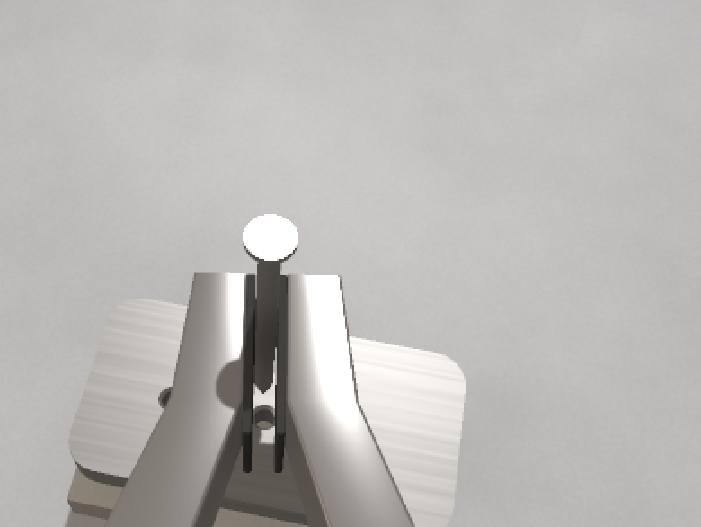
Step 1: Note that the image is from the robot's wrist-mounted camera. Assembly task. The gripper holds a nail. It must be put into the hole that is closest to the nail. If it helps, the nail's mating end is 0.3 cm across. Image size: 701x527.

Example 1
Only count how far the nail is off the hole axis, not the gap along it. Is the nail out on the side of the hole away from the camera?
Yes
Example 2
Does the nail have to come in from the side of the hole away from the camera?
Yes
